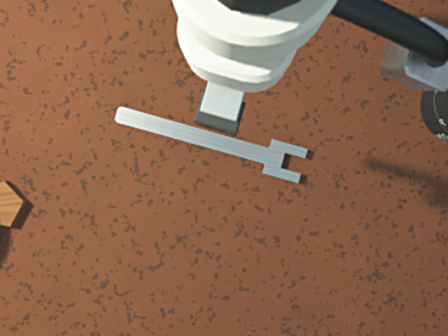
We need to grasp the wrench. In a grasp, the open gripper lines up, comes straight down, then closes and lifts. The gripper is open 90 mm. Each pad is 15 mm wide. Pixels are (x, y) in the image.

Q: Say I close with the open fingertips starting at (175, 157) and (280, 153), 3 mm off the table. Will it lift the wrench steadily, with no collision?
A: No
